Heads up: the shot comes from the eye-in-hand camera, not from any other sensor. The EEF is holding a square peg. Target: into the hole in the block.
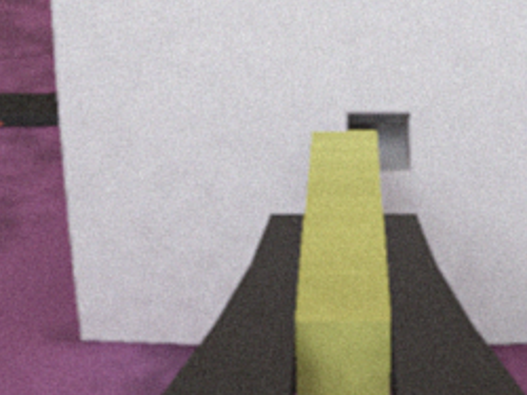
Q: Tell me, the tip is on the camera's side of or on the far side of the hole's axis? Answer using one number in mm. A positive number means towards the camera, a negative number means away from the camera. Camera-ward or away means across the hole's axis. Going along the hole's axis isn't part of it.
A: 0.6
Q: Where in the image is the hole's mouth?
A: (378, 143)
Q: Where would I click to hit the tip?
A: (344, 161)
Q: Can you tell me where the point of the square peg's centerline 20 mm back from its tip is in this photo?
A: (343, 229)
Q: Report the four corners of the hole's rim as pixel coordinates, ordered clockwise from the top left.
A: (346, 113), (410, 113), (409, 172), (346, 172)
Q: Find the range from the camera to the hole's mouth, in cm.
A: 14.8 cm
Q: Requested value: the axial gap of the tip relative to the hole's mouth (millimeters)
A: 7.3
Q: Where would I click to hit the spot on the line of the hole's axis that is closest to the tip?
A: (380, 164)
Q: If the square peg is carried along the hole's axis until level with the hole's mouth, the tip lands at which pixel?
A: (344, 140)
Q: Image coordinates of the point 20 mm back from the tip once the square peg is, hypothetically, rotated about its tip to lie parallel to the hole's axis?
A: (343, 229)
